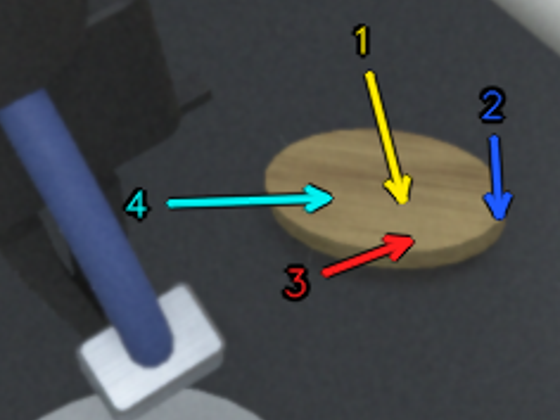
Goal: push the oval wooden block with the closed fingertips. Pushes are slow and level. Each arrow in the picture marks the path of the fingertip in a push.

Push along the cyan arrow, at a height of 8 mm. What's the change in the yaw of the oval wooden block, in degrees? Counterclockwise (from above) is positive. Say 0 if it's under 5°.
0
